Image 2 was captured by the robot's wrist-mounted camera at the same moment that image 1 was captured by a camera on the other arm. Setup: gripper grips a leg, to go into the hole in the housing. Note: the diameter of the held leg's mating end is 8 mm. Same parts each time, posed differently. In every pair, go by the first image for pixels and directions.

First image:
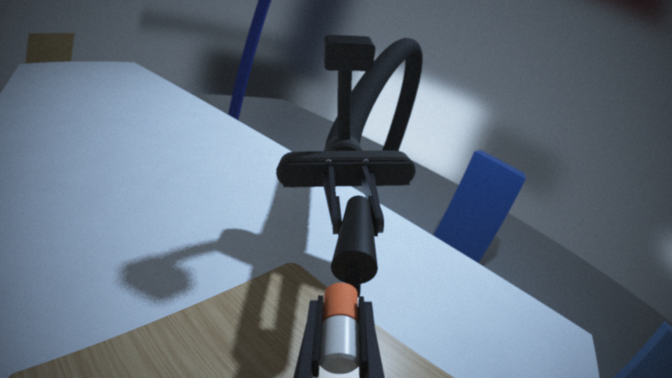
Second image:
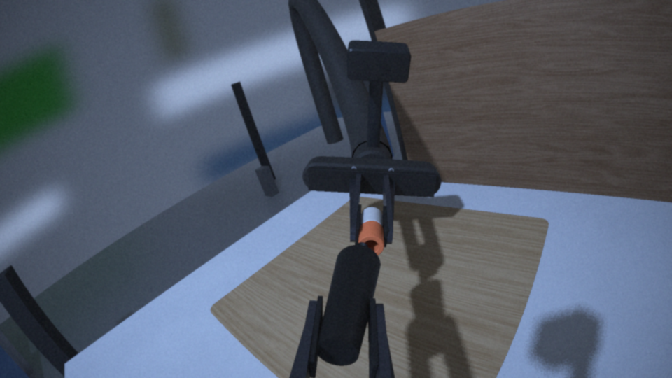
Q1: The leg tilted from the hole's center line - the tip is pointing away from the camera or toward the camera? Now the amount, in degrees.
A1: away, 3 degrees
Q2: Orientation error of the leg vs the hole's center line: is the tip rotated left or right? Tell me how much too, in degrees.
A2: left, 4 degrees
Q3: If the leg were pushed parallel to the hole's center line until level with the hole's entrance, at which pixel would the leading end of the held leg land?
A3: [352, 294]
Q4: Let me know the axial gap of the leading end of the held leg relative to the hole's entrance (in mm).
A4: 0 mm

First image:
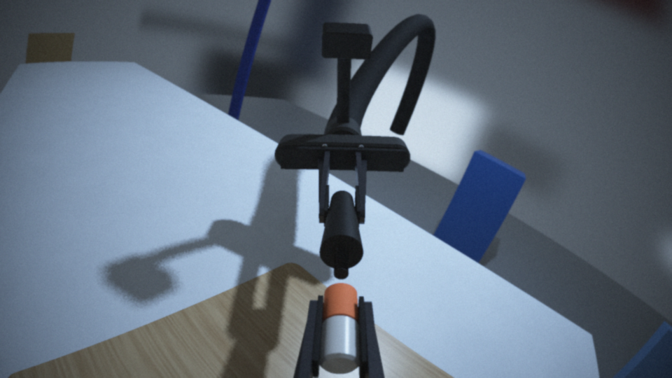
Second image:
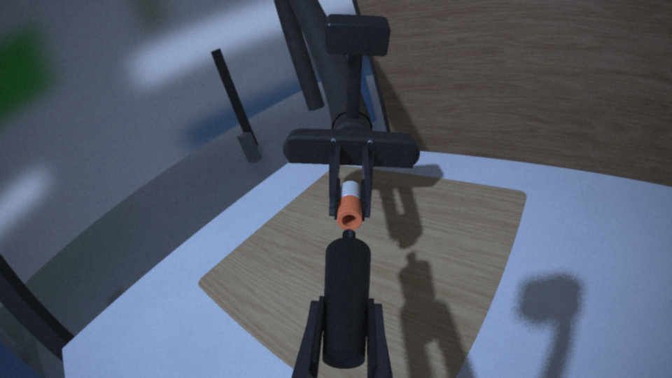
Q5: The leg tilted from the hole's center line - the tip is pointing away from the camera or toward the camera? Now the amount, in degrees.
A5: 0 degrees
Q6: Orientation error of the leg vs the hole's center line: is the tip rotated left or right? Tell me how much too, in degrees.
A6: 0 degrees
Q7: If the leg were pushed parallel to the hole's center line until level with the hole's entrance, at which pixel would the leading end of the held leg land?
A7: [340, 293]
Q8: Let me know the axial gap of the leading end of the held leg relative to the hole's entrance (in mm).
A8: 13 mm

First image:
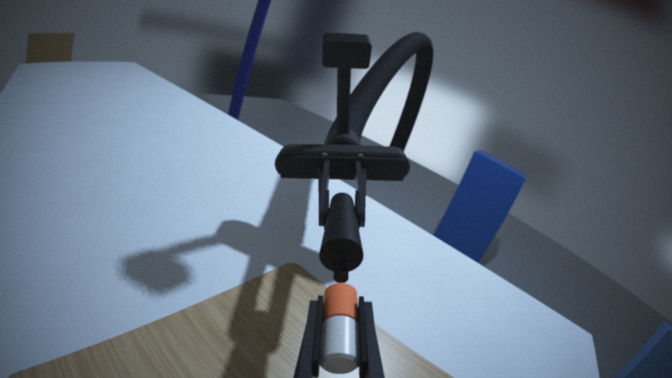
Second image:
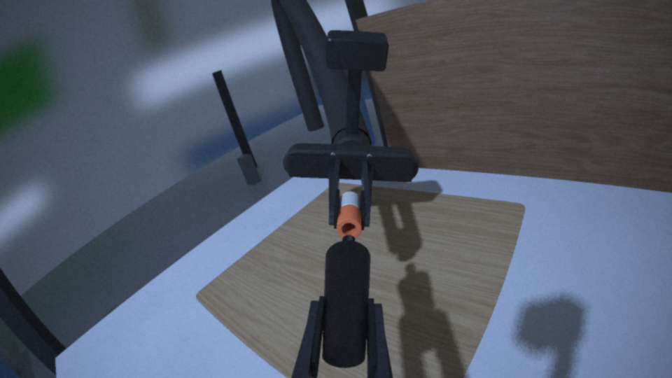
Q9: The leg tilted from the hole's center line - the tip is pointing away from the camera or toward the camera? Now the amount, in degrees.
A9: 0 degrees
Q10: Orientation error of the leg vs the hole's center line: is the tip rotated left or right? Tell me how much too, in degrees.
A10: 0 degrees
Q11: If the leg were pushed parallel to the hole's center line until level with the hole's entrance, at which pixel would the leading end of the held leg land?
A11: [340, 294]
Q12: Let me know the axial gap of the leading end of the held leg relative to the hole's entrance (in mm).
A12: 11 mm
